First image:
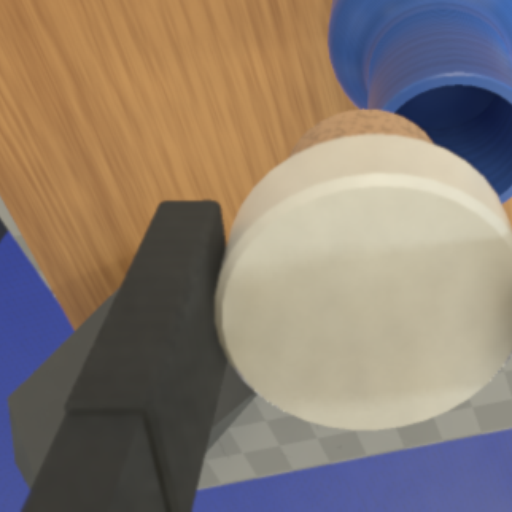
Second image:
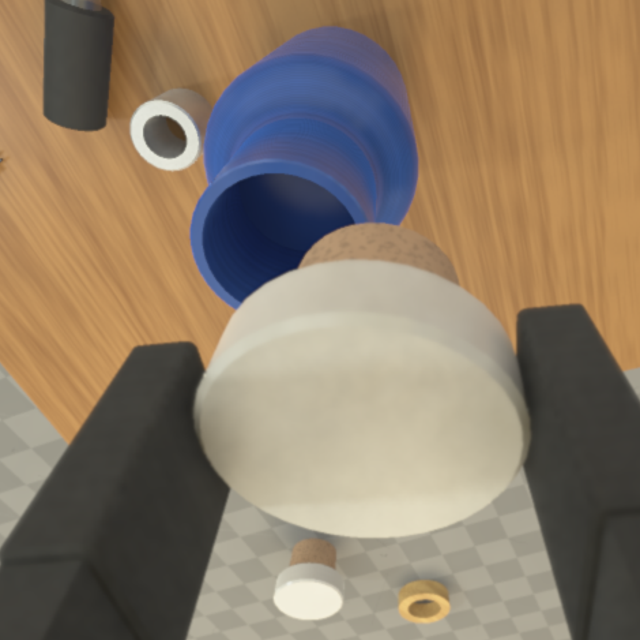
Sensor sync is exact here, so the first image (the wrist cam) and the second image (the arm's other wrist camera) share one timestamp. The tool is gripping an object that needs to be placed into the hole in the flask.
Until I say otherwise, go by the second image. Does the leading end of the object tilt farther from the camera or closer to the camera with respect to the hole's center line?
Closer
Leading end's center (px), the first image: [363, 181]
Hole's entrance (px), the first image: [454, 150]
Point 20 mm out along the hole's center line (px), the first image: [469, 223]
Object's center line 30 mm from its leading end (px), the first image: [375, 314]
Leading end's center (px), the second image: [377, 296]
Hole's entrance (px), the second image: [282, 250]
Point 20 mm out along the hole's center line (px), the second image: [261, 309]
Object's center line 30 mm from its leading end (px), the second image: [361, 447]
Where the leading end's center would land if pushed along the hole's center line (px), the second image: [378, 258]
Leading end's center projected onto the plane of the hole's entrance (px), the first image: [364, 136]

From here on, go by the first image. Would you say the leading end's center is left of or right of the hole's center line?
Left

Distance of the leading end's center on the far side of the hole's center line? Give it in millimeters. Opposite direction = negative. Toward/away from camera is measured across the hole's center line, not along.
-4.9
